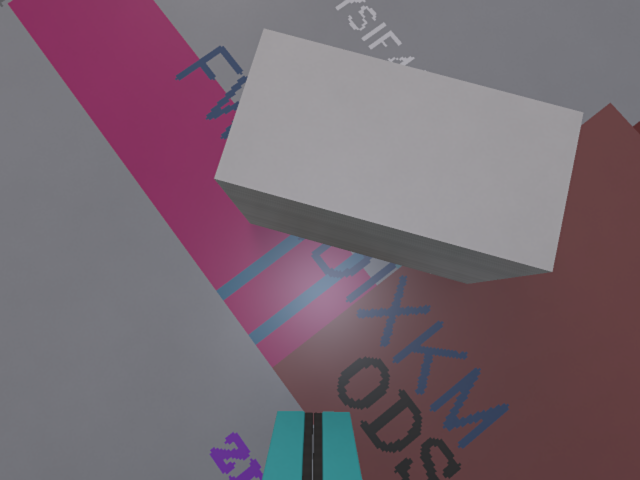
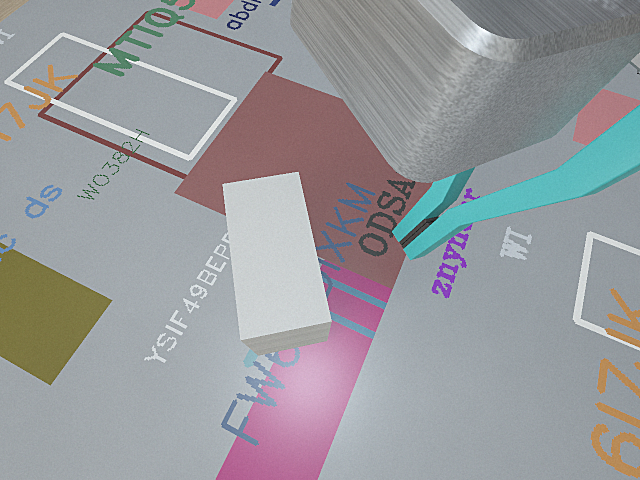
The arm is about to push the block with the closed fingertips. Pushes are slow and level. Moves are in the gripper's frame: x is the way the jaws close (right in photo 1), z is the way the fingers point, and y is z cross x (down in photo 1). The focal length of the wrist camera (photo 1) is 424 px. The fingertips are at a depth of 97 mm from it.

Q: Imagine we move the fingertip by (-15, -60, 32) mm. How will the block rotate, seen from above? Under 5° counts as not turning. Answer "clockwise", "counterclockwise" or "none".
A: clockwise
